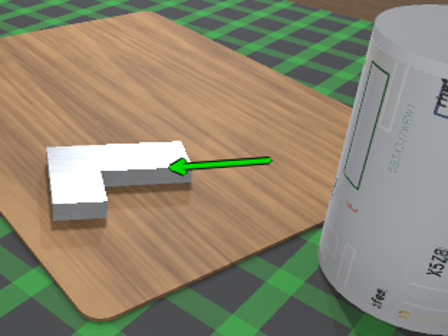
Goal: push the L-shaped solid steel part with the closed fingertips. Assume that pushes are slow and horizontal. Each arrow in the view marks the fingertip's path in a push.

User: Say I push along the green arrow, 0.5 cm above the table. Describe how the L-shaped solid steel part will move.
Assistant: It slides along with almost no turn.
